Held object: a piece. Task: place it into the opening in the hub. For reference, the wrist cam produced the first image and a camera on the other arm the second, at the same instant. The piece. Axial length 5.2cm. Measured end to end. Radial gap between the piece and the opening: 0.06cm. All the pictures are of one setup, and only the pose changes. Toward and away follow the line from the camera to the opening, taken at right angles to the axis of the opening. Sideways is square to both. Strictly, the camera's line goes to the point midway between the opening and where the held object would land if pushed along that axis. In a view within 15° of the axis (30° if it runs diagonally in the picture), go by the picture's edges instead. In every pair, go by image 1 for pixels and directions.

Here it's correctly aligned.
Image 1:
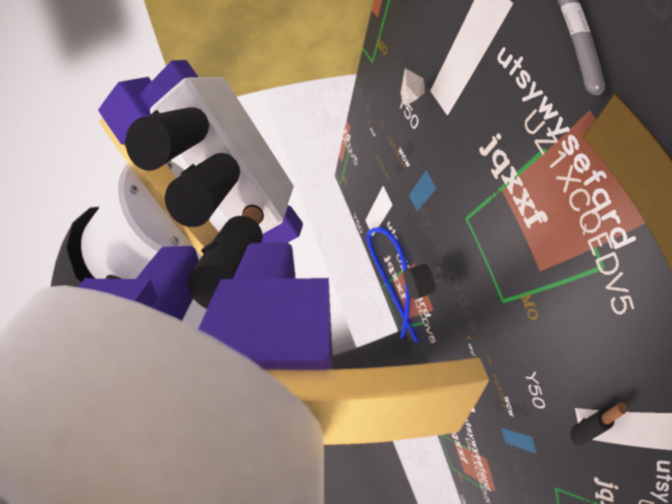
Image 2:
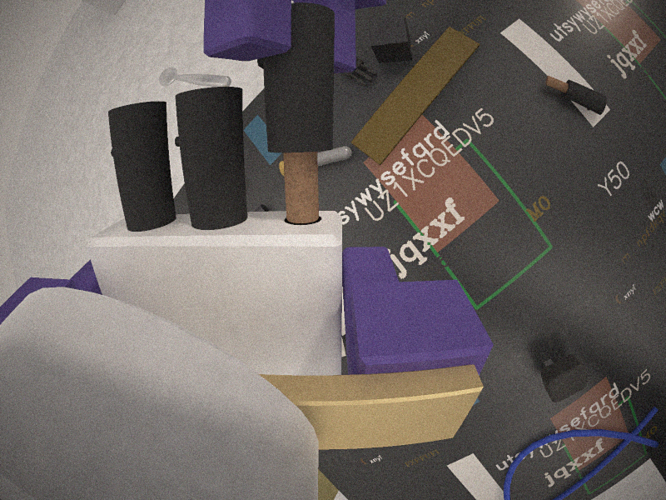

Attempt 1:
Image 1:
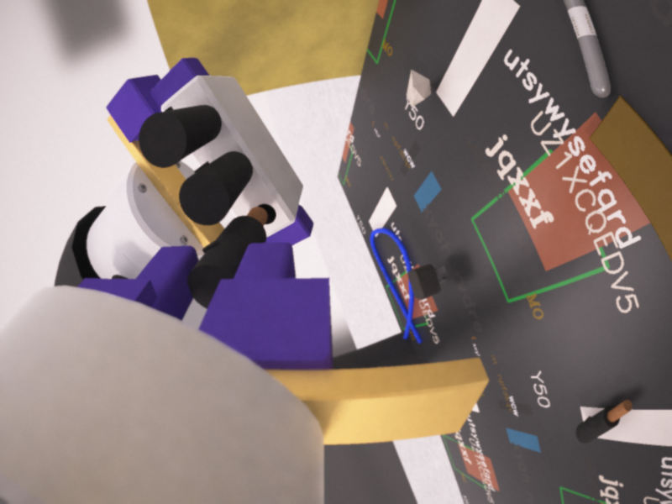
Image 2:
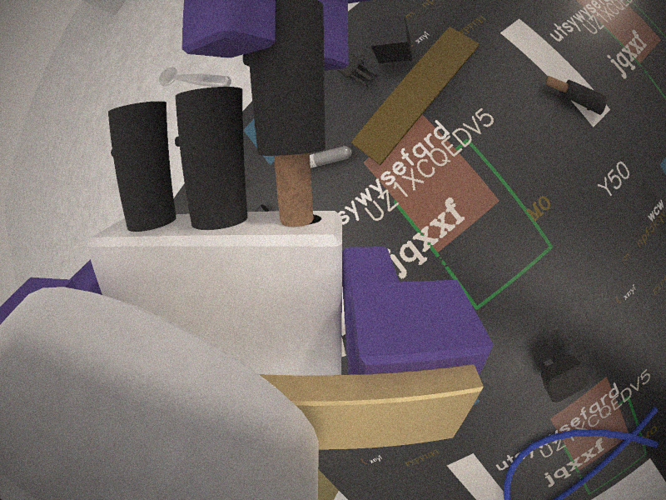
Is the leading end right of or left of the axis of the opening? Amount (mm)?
2.4 mm left

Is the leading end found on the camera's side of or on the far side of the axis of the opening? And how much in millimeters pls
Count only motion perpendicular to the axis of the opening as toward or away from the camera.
1.7 mm to the far side
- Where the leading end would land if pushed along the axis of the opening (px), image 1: (258,215)
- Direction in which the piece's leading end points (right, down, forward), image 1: [0.04, -0.51, 0.86]
